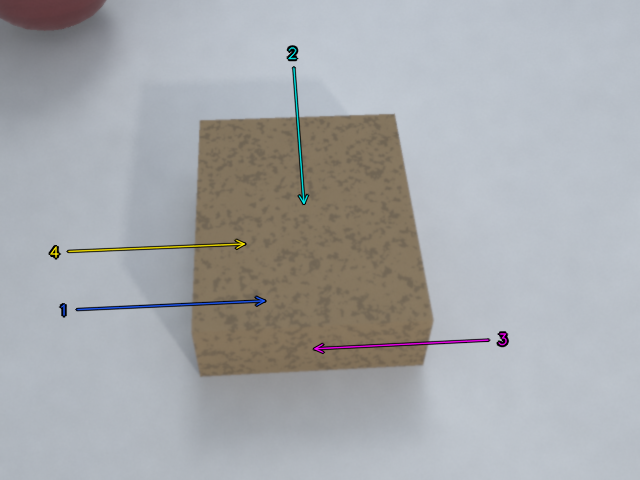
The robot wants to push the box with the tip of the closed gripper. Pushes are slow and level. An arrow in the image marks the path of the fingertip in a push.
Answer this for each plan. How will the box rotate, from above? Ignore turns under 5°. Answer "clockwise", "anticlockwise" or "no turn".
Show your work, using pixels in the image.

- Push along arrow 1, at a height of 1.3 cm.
Center of mass: [304, 235]
Path: [77, 309] to [264, 300]
Looking along the push, its line passes 2.3 cm right of the center of mass.
Pushing on the right turns it counterclockwise.
Answer: anticlockwise
